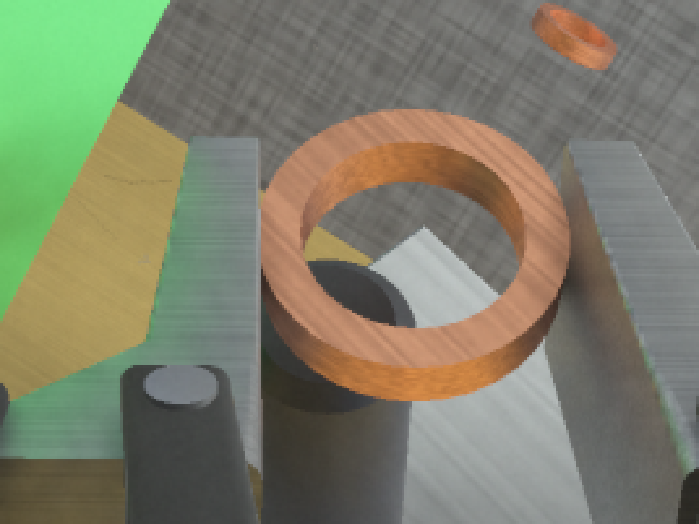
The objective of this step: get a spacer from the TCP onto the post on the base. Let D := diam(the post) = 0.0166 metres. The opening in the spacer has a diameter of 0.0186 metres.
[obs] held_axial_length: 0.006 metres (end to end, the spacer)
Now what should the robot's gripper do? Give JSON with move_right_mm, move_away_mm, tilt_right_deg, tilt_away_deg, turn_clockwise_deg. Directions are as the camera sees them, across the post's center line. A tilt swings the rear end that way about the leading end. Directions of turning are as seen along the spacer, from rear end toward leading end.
{"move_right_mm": -7.1, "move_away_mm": 1.2, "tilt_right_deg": 0, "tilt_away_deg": 0, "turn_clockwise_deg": 0}
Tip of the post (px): (327, 323)
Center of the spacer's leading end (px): (409, 270)
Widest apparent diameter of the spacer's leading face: 302 px
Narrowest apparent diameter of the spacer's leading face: 251 px
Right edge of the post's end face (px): (395, 325)
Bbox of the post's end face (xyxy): [258, 265, 395, 383]
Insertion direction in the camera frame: [0.03, 0.57, 0.82]
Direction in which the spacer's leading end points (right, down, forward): [0.03, 0.57, 0.82]
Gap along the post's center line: 0.011 m
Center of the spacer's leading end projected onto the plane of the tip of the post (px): (405, 337)
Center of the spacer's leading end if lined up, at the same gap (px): (327, 255)
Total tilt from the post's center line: 0°
